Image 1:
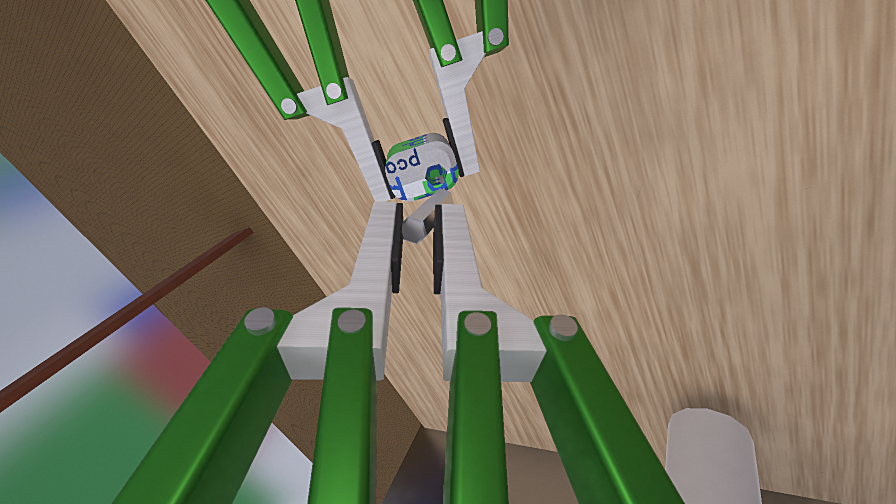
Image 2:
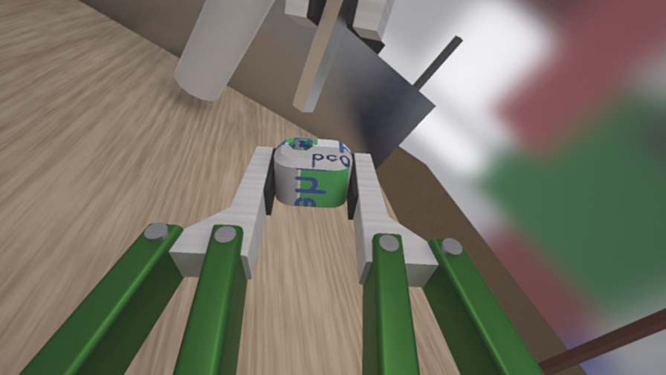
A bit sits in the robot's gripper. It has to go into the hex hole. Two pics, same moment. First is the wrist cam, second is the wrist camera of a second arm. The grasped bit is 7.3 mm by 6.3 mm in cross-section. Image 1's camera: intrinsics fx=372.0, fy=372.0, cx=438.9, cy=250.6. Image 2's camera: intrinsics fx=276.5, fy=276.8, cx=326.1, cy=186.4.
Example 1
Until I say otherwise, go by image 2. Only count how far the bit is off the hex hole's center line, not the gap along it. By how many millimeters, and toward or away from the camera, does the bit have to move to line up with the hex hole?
4.8 mm toward the camera.
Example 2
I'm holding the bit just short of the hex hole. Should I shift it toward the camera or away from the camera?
I should shift it toward the camera.
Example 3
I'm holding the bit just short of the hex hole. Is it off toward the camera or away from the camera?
It's off away from the camera.
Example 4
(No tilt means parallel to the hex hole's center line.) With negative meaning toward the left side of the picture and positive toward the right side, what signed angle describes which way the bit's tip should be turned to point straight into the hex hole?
+15.8°
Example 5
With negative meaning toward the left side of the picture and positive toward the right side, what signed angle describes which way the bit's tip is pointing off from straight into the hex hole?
-15.8°
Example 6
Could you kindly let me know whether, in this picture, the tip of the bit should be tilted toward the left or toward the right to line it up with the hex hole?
The tip should be tilted toward the right.
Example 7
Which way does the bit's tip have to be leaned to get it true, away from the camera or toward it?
Toward
